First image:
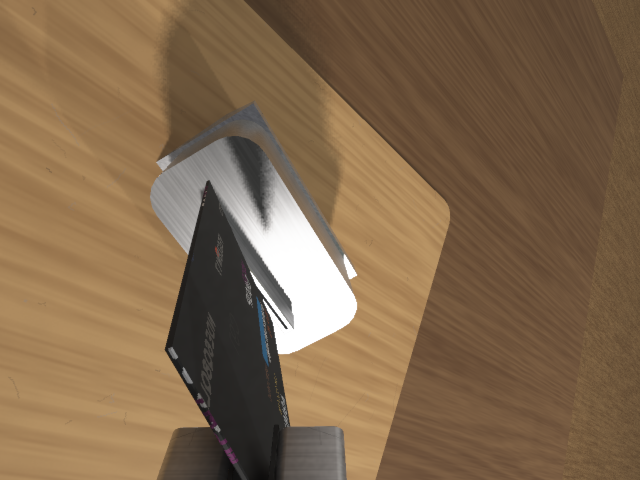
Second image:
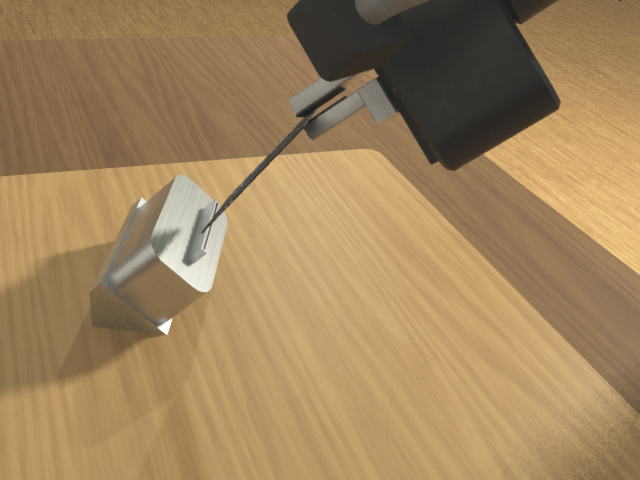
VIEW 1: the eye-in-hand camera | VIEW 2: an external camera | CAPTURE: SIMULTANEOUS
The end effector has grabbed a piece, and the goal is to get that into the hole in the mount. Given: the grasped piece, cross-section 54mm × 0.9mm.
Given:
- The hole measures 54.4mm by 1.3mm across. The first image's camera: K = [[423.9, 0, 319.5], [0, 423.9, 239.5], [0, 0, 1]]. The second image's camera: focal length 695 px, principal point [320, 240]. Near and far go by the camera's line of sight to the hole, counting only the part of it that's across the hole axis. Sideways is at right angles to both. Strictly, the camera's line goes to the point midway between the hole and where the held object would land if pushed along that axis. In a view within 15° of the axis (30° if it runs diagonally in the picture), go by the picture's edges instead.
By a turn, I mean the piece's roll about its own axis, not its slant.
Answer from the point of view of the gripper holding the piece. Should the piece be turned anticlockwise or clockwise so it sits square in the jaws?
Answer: clockwise
